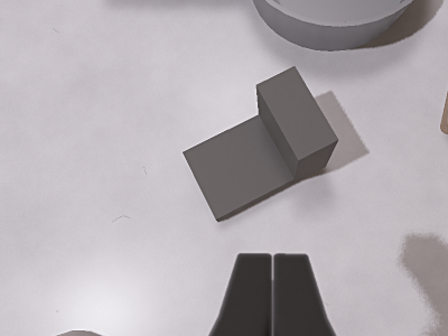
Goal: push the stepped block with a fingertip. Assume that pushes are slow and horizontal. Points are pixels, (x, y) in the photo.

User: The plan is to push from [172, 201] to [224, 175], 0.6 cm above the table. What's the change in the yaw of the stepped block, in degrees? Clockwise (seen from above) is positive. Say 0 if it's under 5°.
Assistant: 0
